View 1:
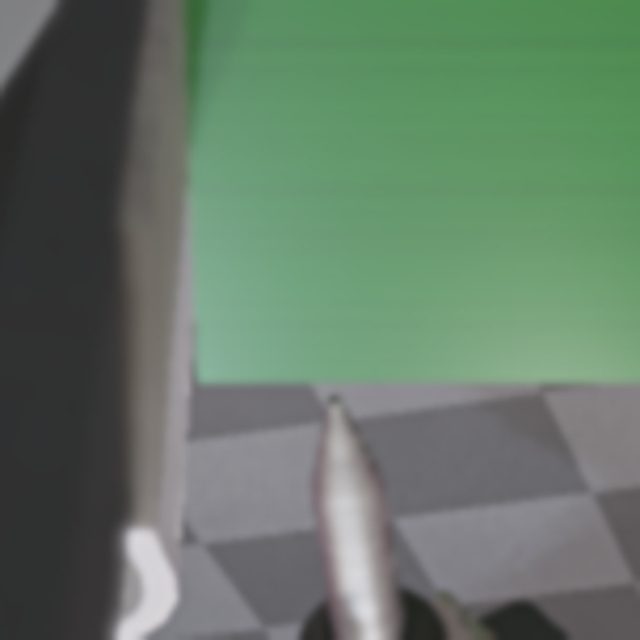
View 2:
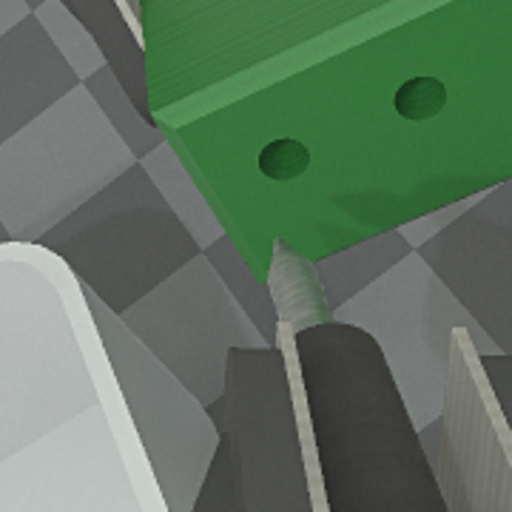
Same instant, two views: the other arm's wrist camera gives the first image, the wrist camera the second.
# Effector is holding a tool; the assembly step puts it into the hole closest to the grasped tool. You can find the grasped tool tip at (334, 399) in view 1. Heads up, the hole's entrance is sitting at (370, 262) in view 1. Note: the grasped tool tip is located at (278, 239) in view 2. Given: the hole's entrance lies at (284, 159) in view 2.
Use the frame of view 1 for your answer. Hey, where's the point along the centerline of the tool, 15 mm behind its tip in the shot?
(362, 583)

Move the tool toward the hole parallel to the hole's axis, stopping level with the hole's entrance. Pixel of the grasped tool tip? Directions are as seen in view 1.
(335, 262)

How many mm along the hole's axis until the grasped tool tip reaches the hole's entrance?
11 mm

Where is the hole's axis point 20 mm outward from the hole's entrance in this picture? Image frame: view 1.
(366, 503)

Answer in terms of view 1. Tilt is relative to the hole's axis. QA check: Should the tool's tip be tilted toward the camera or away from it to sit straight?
The tip should be tilted 4.2° toward the camera.

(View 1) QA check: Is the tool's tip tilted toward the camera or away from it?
The tip is tilted 4.2° away from the camera.

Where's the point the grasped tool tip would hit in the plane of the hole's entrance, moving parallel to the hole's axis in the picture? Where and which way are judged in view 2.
(265, 168)

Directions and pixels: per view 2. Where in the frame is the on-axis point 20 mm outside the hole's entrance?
(310, 295)

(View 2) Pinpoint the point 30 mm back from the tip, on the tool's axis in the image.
(352, 447)
